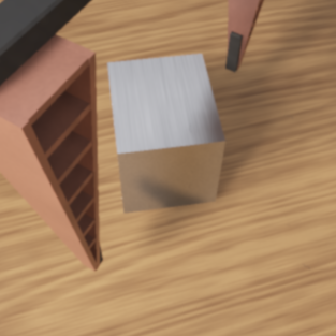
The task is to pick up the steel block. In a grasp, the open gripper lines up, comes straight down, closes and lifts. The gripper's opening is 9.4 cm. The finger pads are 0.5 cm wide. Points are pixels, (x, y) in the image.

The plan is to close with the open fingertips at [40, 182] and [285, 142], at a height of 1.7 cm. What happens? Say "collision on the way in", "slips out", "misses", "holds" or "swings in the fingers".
holds
